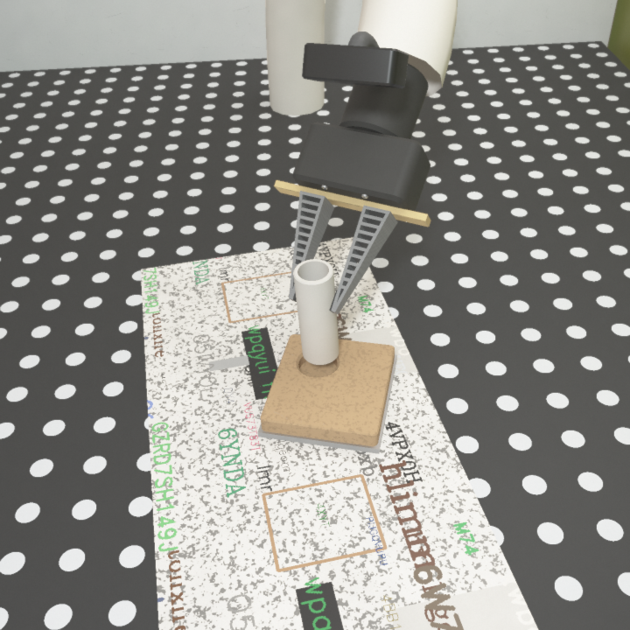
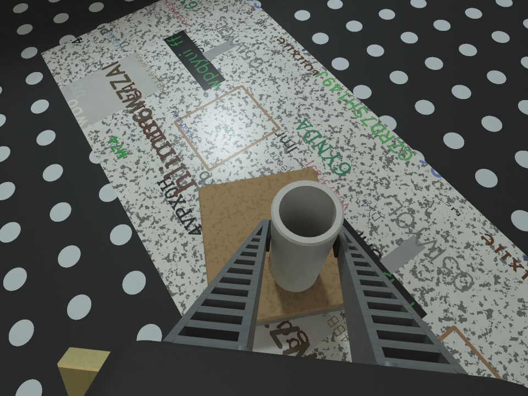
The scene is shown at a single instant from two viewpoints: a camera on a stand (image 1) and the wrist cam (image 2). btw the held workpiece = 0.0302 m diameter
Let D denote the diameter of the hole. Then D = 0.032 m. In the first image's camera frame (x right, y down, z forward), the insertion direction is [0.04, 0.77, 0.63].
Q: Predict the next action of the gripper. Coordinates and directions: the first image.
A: Swing the held workpiece's top 2° to the right and 3° further from the camera, pivoting on its tip. Shift the held workpiece 2.8 mm to the left and 4.9 mm nearer to the camera. Then guide it straight in.
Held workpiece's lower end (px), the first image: (320, 351)
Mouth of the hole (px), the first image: (317, 362)
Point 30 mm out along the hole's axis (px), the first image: (316, 334)
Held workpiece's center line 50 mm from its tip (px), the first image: (316, 306)
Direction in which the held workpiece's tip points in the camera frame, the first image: [0.07, 0.74, 0.67]
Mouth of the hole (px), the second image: (294, 262)
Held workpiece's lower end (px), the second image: (294, 268)
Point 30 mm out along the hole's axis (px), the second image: (297, 250)
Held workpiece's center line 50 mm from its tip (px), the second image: (300, 240)
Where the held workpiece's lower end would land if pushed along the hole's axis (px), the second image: (294, 270)
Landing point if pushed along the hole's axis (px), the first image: (321, 358)
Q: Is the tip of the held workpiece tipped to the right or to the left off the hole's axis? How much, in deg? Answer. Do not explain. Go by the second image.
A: Left, 1°
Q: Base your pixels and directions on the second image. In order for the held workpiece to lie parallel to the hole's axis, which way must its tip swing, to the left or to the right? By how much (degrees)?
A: Right, 1°
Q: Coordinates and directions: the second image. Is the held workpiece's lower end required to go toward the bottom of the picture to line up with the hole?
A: No
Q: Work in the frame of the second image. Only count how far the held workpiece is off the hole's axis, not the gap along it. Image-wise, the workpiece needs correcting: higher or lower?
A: Higher
